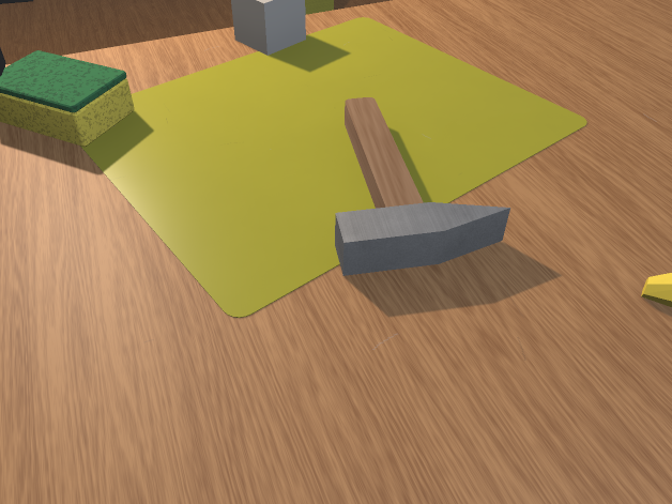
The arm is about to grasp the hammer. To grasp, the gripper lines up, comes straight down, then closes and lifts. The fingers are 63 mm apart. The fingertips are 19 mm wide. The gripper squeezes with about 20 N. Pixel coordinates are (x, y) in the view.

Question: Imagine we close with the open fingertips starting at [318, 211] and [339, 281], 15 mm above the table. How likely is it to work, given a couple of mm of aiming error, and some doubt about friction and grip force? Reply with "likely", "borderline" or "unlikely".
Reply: borderline
